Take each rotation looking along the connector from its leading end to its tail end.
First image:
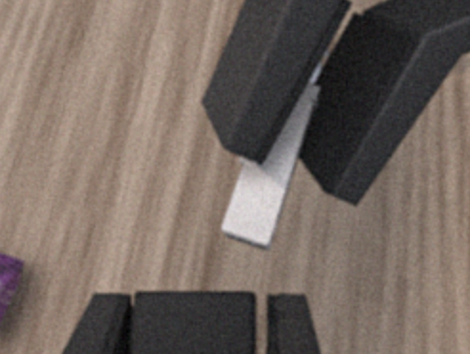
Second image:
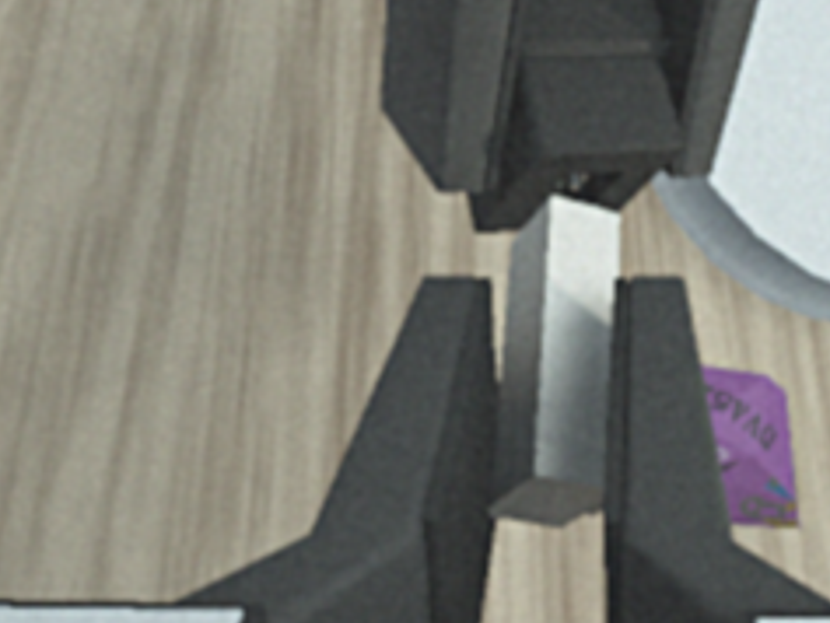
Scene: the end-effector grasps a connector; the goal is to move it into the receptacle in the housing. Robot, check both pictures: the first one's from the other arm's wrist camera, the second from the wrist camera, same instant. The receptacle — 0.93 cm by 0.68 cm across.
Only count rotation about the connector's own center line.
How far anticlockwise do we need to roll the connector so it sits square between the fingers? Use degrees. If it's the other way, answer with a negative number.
-29
